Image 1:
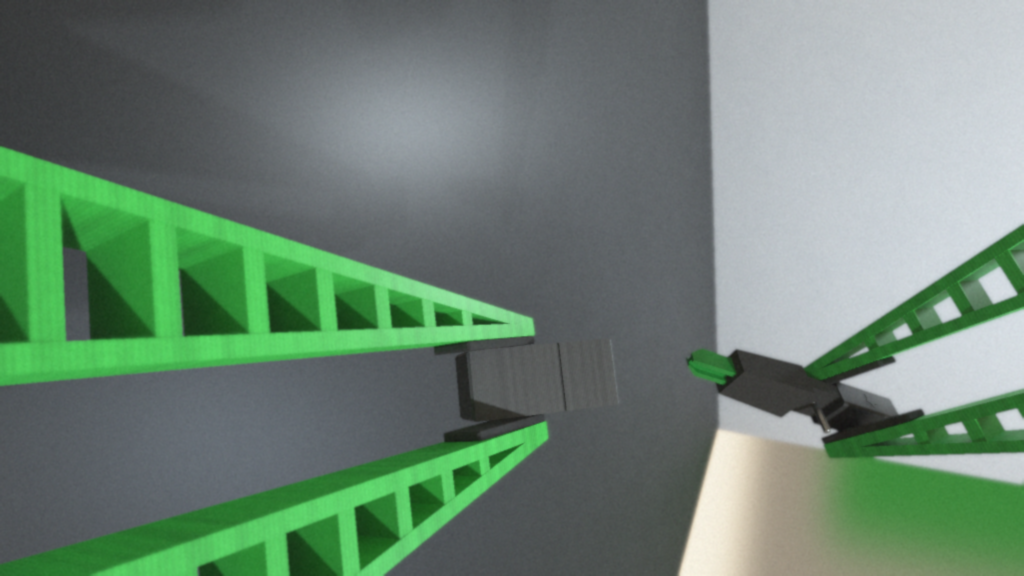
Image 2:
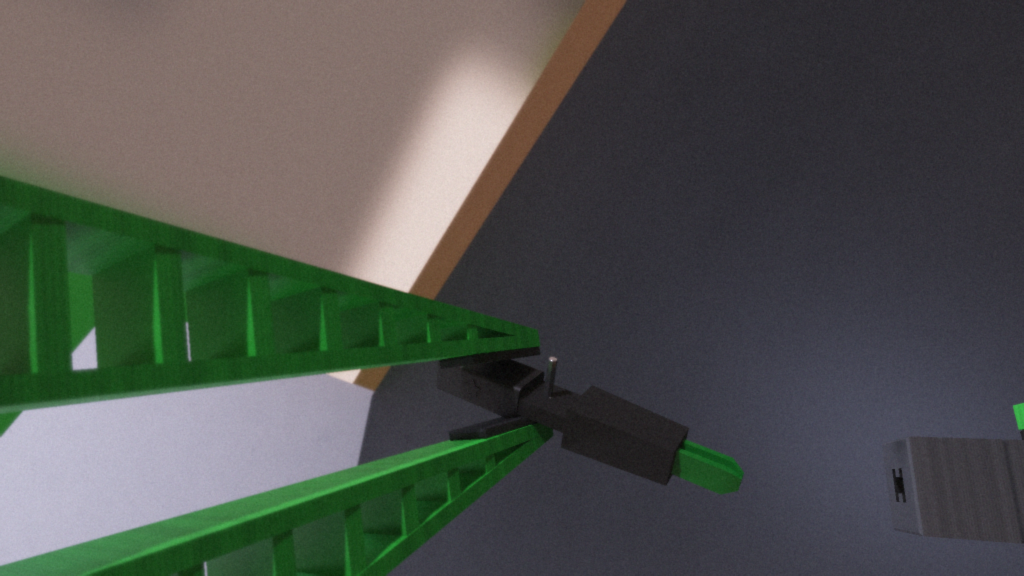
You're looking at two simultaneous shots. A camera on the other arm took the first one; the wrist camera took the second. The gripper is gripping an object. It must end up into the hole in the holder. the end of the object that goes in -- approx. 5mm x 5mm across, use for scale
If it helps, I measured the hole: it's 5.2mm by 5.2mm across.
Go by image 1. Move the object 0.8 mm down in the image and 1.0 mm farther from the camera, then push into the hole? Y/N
No. That move goes the wrong way. Tilt the object's back end 20° up in the image and 5° closer to the camera, pivoting on its tip. Roll it 34° counterclockwise, as seen from its back end. Shift the object 0.8 mm down in the image and 1.0 mm closer to the camera. Then push it straight in.
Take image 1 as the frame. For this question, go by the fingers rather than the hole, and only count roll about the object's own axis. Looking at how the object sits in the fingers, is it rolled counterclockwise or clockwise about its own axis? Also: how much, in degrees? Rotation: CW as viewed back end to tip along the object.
17° clockwise
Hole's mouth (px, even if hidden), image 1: (601,372)
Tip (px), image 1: (689,359)
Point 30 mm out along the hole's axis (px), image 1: (713,360)
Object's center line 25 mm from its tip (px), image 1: (769,384)
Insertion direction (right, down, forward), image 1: [-0.96, 0.06, -0.28]
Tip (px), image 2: (741,481)
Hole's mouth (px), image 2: (898,485)
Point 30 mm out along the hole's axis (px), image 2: (706,475)
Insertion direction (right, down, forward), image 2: [0.95, -0.04, -0.30]
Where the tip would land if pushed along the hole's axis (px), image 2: (897,490)
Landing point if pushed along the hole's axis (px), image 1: (599,368)
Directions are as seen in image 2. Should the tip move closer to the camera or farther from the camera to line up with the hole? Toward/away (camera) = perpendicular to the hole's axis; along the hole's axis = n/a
Closer
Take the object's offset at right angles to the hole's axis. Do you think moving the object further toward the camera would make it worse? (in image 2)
No
